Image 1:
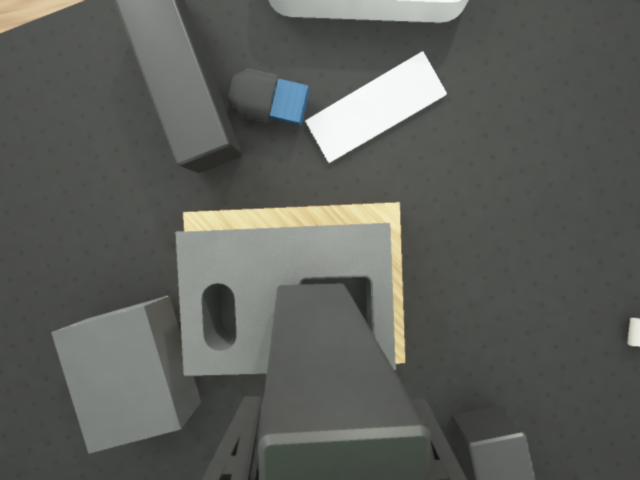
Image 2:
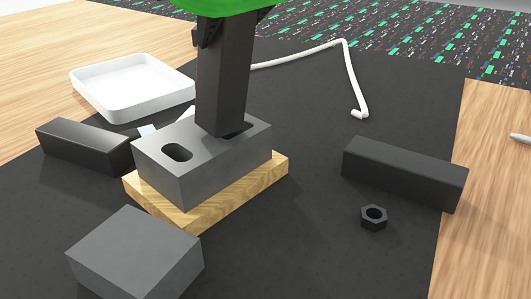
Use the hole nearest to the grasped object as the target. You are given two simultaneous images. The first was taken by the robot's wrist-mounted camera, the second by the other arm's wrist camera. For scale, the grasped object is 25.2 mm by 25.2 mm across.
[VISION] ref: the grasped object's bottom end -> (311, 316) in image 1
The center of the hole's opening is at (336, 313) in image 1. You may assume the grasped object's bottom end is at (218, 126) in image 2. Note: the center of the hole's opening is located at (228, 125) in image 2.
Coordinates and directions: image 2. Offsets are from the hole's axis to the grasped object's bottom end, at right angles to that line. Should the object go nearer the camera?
No
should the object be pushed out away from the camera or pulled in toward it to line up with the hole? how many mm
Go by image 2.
pushed out away from the camera, 5.9 mm
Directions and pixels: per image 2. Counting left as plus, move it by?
-7.3 mm
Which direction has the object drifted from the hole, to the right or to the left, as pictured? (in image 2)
It has drifted to the left.
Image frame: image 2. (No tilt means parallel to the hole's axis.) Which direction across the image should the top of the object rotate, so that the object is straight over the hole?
Left
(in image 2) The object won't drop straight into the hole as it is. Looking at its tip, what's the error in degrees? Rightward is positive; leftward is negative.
-9°
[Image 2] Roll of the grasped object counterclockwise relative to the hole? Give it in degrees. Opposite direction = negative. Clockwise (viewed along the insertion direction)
-2
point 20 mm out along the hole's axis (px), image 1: (337, 327)
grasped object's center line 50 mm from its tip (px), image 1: (324, 390)
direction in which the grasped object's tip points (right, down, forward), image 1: [-0.09, -0.14, 0.99]
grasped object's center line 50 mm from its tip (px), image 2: (224, 58)
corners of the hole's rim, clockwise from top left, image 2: (202, 126), (230, 113), (254, 125), (227, 140)
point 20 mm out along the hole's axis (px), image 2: (226, 100)
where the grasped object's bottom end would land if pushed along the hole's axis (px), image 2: (219, 130)
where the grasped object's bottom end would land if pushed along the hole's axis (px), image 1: (312, 314)
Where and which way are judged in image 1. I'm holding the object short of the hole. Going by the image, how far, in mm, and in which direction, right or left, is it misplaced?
9.3 mm, left
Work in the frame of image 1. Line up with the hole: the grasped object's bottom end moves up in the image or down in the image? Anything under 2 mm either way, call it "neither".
neither
